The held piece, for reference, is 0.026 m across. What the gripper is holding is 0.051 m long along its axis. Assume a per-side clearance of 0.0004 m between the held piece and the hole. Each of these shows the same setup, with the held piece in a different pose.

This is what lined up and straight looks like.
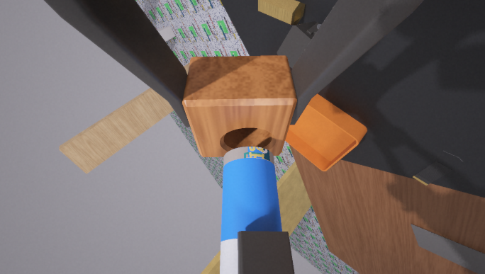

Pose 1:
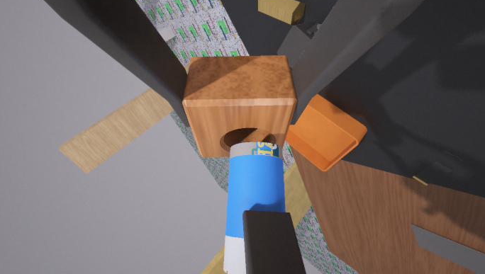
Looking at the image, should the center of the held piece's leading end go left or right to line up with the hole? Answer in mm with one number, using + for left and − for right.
4.2
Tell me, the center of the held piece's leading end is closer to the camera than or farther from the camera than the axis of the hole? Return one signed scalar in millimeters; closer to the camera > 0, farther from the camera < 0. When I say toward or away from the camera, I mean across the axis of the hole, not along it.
6.5
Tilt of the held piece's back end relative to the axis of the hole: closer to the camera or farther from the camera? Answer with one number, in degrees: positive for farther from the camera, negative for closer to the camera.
11
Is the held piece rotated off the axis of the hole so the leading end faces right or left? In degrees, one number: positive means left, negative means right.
-4
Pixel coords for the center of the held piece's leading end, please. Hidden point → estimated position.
(256, 148)
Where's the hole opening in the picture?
(247, 142)
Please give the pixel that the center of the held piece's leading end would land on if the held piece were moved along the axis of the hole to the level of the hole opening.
(255, 136)

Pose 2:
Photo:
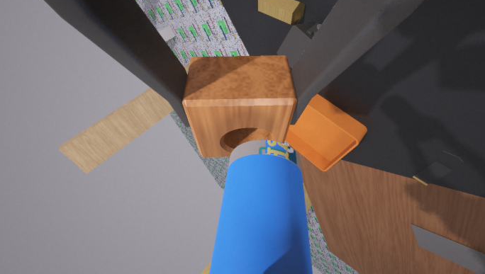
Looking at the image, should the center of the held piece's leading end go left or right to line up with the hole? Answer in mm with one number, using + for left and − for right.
6.9
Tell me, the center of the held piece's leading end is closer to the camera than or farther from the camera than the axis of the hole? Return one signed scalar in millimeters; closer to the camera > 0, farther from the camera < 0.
29.8
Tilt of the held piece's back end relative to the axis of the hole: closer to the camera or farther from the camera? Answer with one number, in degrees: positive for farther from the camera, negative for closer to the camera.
-11
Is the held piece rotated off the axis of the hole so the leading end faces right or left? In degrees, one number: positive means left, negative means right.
-7
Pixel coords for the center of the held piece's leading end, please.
(264, 161)
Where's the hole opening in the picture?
(247, 142)
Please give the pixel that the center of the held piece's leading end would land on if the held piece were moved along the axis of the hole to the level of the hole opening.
(260, 109)

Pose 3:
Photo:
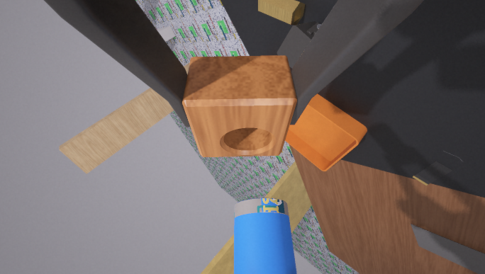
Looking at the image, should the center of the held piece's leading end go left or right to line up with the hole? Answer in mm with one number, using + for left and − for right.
4.8
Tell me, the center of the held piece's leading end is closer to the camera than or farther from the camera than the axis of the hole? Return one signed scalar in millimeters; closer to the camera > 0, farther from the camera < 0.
-8.7
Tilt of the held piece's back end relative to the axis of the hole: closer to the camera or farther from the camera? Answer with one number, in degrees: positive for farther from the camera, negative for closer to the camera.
0
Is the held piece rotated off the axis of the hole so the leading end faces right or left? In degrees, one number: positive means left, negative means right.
0
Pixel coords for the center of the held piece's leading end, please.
(260, 204)
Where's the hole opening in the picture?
(247, 142)
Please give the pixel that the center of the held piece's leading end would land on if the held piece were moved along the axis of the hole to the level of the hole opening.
(256, 149)

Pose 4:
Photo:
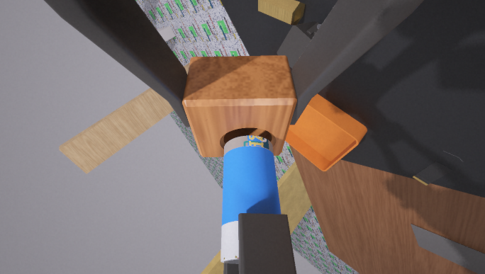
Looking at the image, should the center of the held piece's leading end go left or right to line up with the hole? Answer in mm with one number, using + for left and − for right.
0.1
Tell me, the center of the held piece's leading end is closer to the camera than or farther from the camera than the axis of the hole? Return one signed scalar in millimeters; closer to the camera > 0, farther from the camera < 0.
0.2
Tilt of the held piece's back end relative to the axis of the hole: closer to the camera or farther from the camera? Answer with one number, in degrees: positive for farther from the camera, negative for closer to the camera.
-1
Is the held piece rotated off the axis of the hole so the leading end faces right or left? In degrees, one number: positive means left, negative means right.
0
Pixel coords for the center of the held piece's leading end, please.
(248, 147)
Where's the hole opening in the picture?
(247, 142)
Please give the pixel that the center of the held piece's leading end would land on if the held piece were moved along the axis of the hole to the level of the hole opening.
(248, 142)

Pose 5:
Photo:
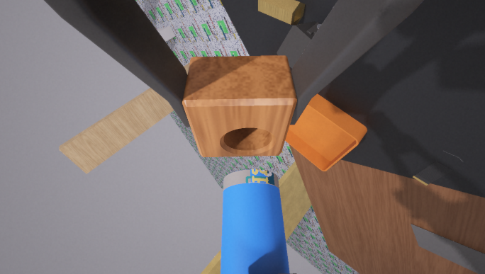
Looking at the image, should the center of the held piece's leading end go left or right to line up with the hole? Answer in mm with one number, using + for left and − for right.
0.6
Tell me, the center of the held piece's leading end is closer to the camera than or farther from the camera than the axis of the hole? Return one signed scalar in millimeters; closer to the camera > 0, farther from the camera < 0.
2.6
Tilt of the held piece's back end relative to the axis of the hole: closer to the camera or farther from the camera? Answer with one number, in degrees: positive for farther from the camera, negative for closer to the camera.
0
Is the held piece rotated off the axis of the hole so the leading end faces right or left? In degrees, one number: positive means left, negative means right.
0
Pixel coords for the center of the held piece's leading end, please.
(250, 179)
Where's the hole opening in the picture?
(247, 142)
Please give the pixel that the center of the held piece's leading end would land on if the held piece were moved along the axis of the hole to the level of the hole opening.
(248, 140)

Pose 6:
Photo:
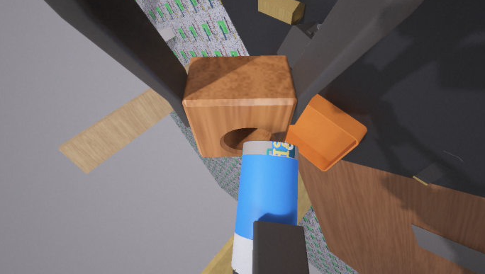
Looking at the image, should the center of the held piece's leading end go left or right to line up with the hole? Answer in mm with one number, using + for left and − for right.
11.4
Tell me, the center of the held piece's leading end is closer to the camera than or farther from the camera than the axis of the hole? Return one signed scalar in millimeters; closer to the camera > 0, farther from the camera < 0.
11.5
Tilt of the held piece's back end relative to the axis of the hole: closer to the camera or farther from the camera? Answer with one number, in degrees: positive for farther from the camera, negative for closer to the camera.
18
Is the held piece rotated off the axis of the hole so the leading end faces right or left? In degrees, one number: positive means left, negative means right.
-9
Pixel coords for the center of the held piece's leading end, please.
(270, 145)
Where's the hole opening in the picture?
(247, 142)
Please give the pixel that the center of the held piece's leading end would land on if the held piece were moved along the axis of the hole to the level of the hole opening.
(268, 130)

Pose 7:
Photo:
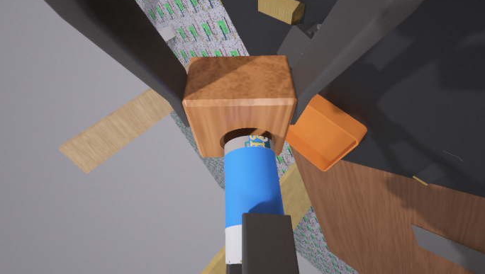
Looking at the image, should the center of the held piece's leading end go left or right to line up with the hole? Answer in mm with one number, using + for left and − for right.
0.4
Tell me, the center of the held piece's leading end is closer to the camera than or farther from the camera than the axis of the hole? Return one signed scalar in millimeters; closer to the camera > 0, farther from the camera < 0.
2.4
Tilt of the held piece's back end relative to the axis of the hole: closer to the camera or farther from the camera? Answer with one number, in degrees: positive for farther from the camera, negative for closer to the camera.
3
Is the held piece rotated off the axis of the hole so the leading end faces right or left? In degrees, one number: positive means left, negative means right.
2
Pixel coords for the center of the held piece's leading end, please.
(248, 146)
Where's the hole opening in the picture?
(247, 142)
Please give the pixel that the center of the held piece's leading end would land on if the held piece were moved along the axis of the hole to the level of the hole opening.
(248, 140)
